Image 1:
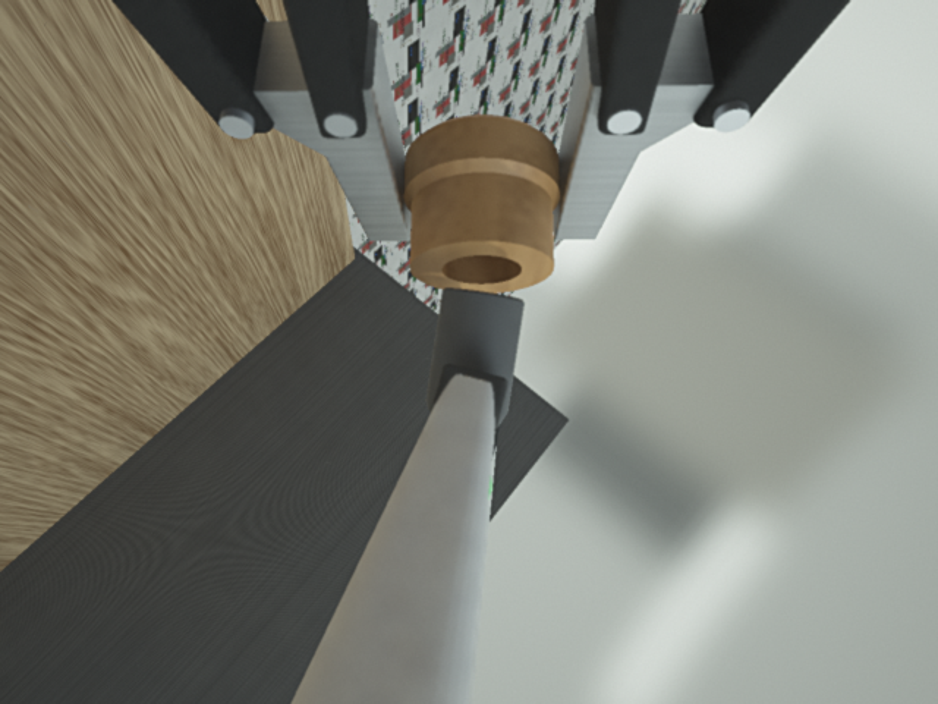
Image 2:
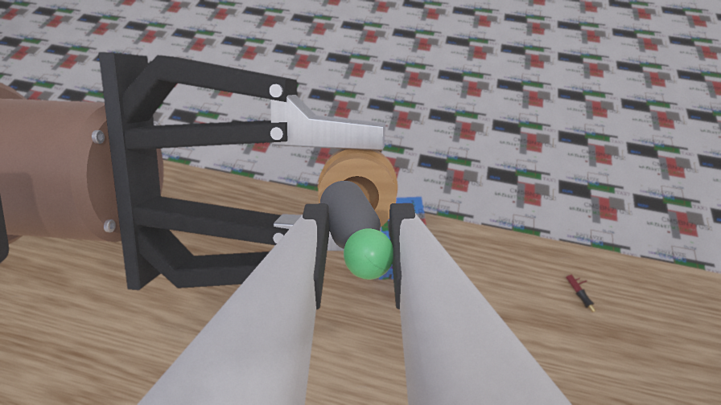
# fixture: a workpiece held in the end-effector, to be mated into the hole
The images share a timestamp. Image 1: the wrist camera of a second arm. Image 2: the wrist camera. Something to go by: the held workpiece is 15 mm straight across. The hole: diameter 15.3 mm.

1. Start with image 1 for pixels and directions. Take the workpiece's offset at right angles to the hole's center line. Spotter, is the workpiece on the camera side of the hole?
Yes
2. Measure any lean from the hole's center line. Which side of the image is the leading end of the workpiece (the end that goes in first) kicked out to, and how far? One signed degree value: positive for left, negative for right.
-9°
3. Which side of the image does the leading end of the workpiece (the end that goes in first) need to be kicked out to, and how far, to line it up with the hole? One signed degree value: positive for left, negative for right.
9°
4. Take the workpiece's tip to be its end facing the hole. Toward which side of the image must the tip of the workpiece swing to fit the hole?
Left
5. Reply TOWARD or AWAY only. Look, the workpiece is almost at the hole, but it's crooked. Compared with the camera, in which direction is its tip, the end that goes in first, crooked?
TOWARD
